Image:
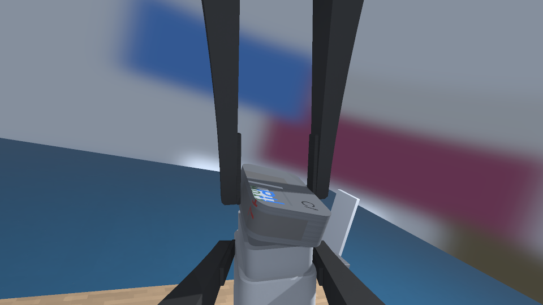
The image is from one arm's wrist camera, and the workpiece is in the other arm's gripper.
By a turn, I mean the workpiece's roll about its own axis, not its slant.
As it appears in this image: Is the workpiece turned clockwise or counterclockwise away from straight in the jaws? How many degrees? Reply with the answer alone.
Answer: 1 degree clockwise
